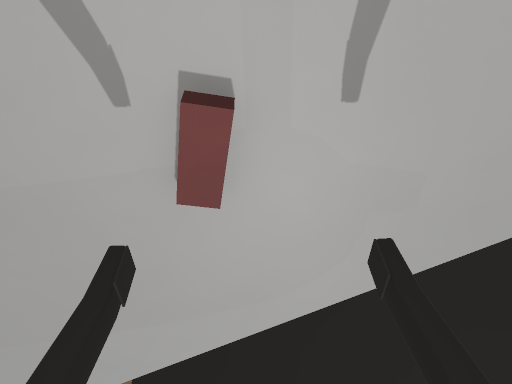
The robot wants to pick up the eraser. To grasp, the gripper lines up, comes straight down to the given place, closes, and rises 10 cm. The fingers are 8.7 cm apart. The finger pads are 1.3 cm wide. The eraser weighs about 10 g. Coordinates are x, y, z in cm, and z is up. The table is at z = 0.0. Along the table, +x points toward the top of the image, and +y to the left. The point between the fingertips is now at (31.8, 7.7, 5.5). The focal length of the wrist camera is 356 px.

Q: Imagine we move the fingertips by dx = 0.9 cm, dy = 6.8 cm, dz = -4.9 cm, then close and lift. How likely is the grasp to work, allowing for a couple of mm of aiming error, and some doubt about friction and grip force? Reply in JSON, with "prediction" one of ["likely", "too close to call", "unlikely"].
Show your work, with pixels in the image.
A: Open fingertips: (2, 163) and (195, 158)
Their height above the table: 0.6 cm
Way in: a finger hits the eraser at (193, 154).
Answer: {"prediction": "unlikely"}

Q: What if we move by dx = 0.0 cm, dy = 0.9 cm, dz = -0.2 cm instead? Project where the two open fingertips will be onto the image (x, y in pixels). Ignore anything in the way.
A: (108, 253) and (343, 246)
